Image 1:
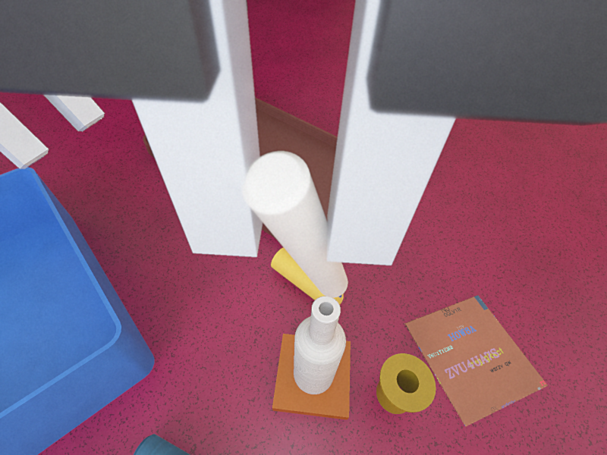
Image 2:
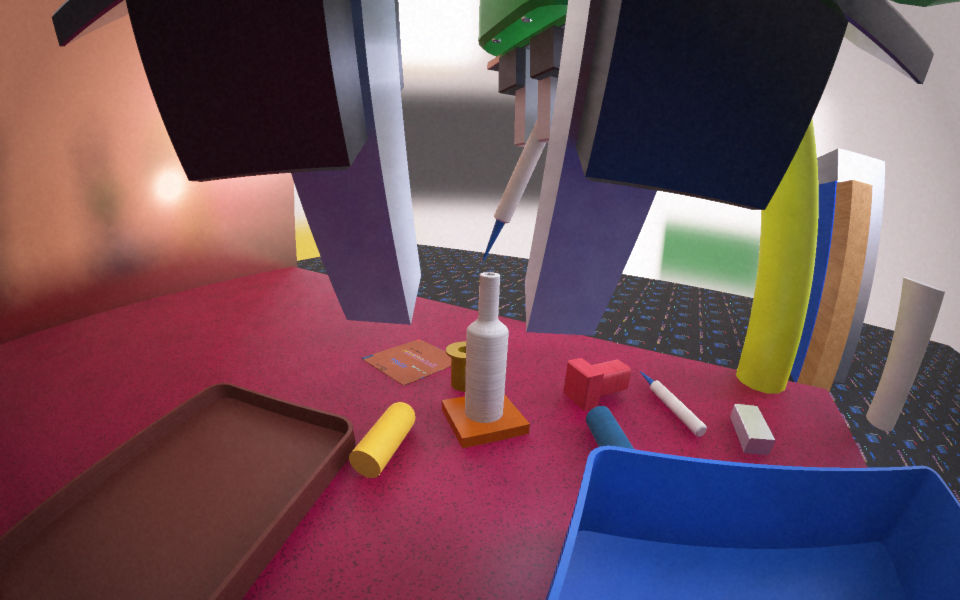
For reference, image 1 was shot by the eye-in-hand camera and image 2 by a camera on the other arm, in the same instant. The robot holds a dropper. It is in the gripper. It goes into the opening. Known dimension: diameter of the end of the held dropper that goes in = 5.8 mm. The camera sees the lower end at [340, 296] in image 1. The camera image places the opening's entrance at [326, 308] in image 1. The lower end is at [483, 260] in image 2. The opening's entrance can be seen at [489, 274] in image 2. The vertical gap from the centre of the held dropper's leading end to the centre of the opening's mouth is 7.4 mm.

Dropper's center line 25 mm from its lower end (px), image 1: [333, 283]
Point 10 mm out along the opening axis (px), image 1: [328, 297]
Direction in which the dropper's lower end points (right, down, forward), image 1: [0.20, 0.34, 0.92]
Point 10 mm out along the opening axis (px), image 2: [490, 257]
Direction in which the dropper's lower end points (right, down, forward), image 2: [-0.39, 0.86, 0.33]
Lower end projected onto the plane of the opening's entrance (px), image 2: [482, 272]
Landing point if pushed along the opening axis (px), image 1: [338, 304]
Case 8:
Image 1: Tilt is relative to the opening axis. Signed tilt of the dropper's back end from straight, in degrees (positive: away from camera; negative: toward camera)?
-20°
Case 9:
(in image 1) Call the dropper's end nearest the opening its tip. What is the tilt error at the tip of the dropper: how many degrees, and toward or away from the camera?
20° away from the camera
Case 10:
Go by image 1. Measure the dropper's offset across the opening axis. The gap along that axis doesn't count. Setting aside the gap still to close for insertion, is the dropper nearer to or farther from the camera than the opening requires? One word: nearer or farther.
farther
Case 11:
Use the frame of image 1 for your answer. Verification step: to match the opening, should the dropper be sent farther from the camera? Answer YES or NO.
NO
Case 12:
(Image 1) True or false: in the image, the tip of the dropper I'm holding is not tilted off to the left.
True
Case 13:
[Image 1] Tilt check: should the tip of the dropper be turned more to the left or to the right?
left
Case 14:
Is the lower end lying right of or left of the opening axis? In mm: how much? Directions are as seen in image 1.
4 mm right
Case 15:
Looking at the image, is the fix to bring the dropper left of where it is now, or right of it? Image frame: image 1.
The fix is to bring it left.
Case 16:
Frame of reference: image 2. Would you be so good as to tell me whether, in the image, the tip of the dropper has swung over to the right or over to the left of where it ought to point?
It has swung 21° over to the left.
